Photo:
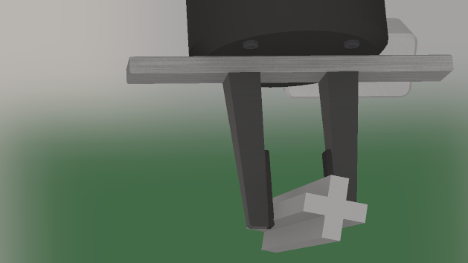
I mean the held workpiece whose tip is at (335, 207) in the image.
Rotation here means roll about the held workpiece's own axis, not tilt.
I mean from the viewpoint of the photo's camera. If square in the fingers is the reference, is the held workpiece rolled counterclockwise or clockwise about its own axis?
Clockwise
